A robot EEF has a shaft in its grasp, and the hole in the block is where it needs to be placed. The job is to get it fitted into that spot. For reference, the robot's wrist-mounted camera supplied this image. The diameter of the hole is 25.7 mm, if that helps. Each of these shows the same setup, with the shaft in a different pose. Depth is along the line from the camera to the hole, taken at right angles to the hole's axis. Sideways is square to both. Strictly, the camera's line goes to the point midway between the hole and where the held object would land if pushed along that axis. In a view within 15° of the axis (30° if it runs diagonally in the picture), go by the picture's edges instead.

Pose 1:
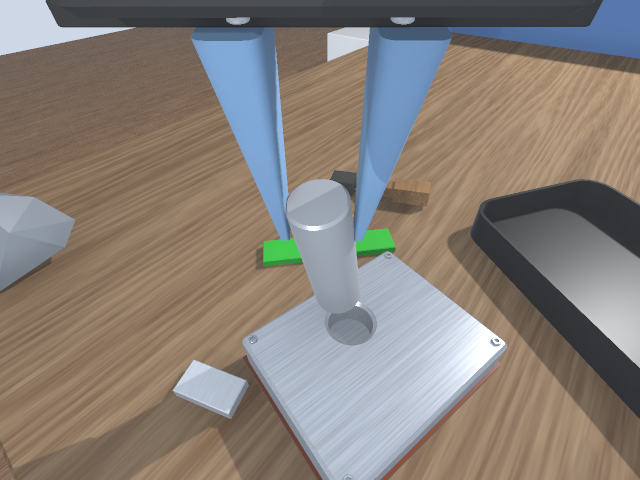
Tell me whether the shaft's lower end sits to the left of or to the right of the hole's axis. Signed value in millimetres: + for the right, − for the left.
-8
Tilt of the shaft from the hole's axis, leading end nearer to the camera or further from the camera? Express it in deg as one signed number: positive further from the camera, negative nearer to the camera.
12
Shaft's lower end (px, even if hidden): [338, 293]
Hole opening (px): [350, 321]
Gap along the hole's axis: 13 mm

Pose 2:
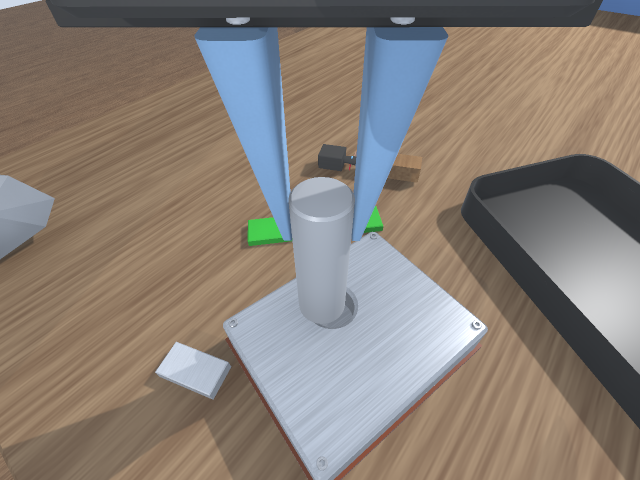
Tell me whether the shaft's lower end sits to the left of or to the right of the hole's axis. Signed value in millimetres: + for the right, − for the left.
-6
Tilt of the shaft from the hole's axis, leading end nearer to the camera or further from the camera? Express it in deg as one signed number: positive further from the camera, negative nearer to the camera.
0
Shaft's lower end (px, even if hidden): [321, 303]
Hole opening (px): [331, 304]
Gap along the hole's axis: 4 mm

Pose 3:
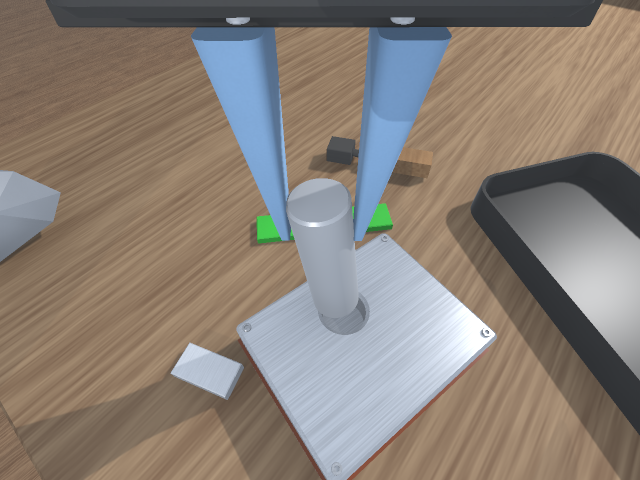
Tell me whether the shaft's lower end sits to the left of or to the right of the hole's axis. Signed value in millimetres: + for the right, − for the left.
-5
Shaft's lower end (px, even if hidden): [336, 297]
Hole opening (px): [343, 309]
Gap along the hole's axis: 8 mm

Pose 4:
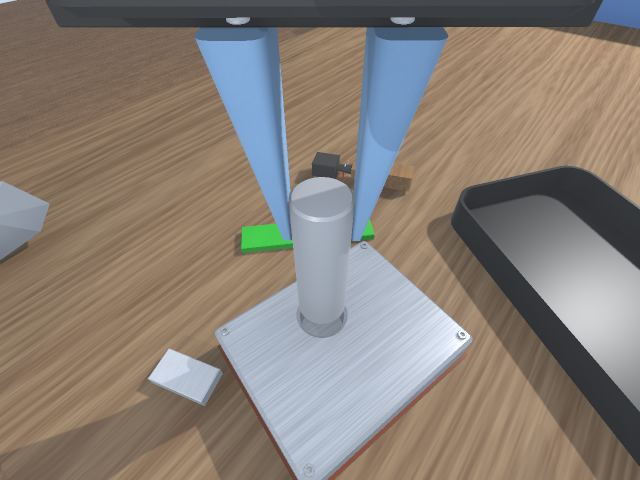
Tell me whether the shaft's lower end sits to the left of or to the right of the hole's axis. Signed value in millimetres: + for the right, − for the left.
0
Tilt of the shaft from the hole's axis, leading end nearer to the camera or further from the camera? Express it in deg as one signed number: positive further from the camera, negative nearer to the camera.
0
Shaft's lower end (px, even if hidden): [321, 303]
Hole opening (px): [322, 313]
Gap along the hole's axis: 11 mm

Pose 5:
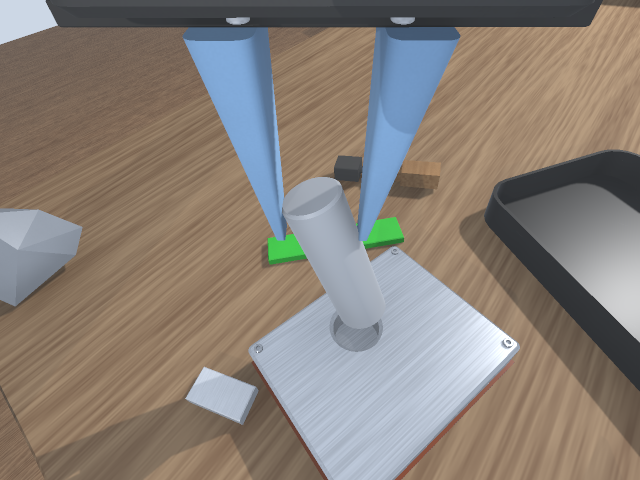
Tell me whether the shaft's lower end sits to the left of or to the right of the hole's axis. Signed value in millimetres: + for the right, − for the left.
4
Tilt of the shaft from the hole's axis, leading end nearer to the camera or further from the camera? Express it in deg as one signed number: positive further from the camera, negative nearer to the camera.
-5
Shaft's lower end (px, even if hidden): [362, 308]
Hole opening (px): [355, 326]
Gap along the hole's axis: 13 mm

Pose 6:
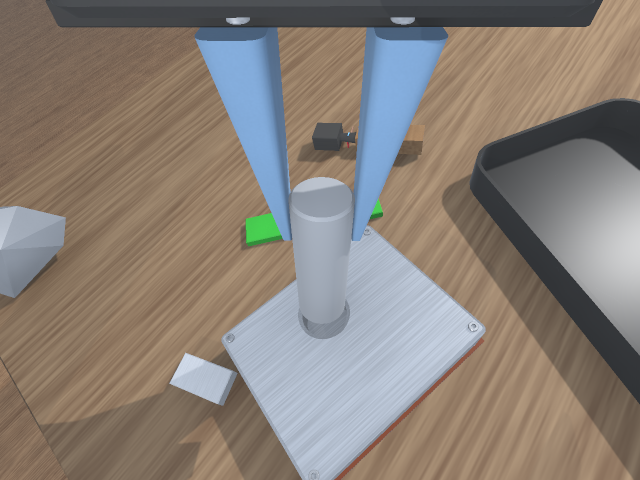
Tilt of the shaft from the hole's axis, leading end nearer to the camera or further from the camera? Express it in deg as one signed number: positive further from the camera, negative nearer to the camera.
-4
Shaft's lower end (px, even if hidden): [321, 303]
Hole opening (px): [323, 312]
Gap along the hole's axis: 6 mm

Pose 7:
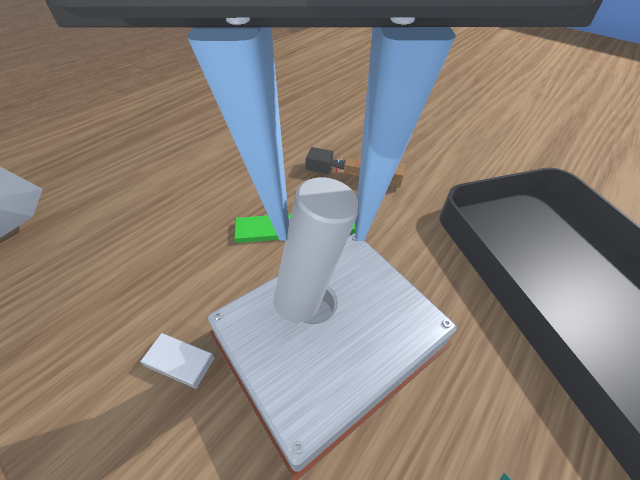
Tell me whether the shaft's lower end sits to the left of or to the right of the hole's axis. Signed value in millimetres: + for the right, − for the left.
-10
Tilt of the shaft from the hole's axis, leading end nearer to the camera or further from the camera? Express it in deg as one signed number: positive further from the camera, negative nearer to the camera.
0
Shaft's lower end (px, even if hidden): [296, 302]
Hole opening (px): [313, 301]
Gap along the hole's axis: 12 mm

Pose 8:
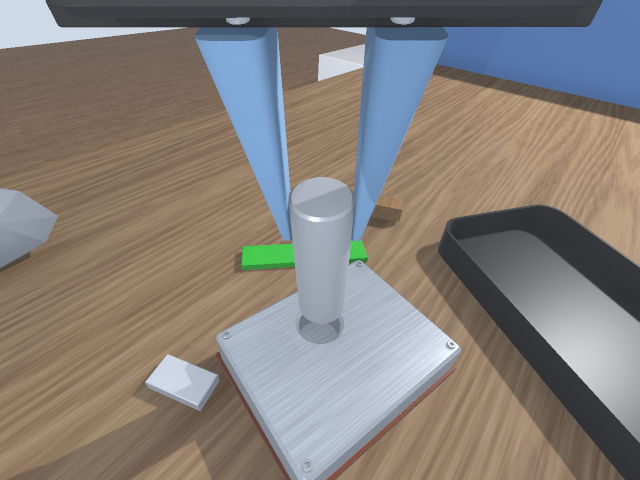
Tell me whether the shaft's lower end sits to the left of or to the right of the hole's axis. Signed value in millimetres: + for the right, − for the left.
0
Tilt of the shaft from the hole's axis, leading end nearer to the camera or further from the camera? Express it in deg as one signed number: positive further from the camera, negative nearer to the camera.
8
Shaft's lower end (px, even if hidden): [321, 303]
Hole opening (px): [319, 322]
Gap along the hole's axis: 23 mm
